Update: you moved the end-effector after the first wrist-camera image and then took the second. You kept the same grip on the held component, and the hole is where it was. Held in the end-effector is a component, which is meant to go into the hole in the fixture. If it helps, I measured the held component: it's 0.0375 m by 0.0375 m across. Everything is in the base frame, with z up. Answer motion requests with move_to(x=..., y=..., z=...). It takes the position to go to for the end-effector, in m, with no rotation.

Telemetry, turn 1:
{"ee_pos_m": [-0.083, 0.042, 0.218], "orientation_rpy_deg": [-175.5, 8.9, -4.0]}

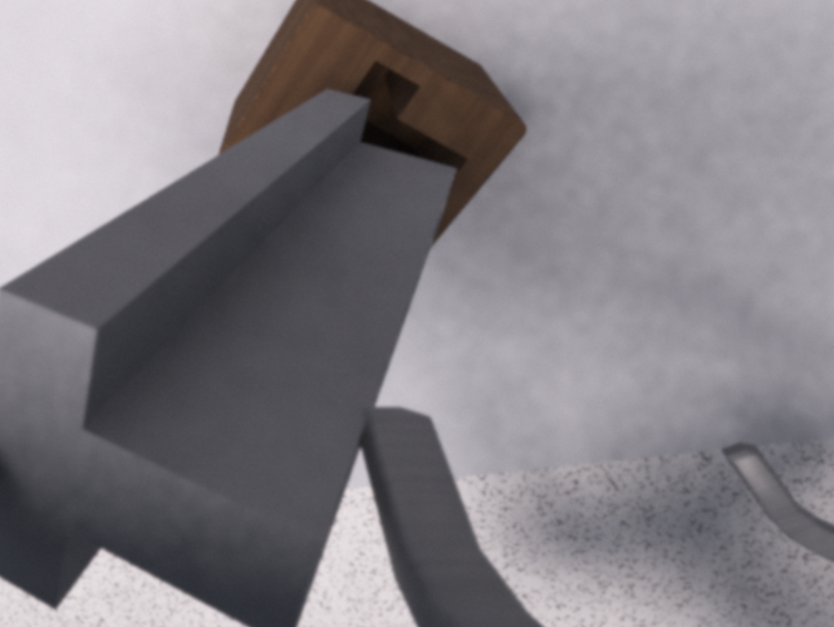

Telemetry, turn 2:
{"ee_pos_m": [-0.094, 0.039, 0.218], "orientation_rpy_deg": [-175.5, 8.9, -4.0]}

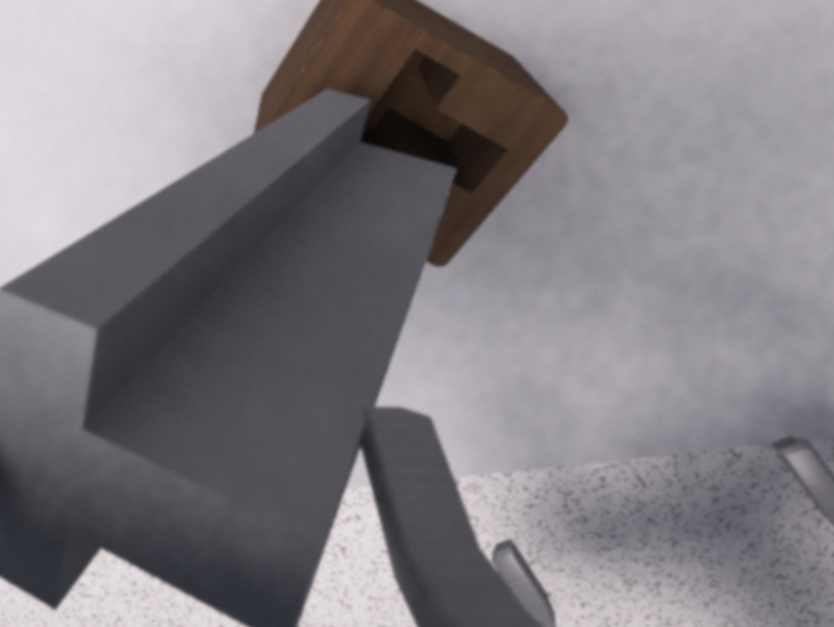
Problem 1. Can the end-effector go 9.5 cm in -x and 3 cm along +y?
move_to(x=-0.189, y=0.069, z=0.218)
